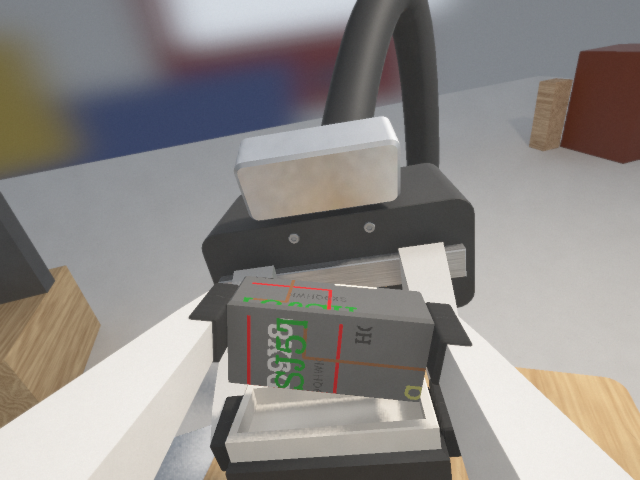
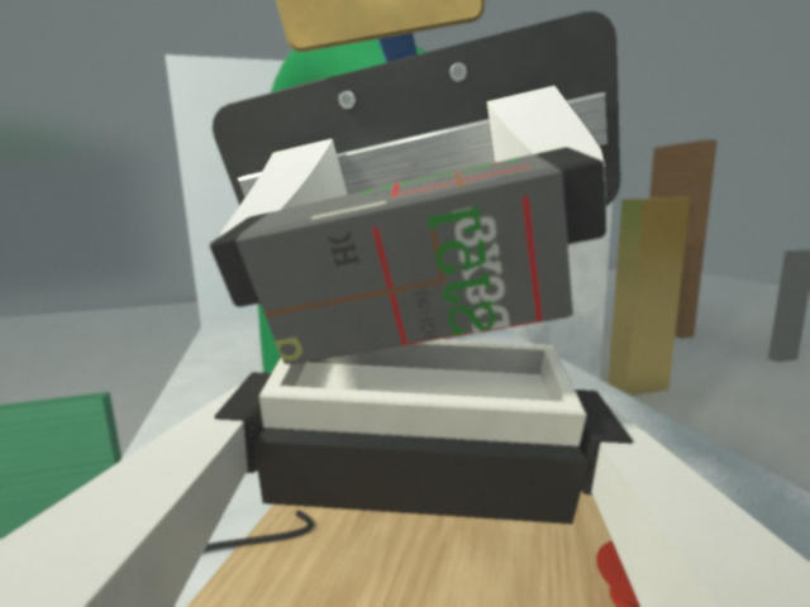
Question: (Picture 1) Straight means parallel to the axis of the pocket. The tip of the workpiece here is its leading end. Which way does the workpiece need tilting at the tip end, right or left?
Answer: Right

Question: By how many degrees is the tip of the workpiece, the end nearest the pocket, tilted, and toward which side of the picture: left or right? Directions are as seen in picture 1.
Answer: 14° to the left

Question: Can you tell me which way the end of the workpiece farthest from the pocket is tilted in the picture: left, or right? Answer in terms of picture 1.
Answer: Right

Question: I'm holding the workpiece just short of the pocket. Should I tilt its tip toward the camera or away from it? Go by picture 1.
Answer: Toward the camera.

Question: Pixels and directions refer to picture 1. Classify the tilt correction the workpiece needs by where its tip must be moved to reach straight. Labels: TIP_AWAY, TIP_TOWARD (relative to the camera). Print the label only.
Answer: TIP_TOWARD

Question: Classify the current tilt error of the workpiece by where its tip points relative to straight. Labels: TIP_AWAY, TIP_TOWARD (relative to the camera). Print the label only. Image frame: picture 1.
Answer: TIP_AWAY
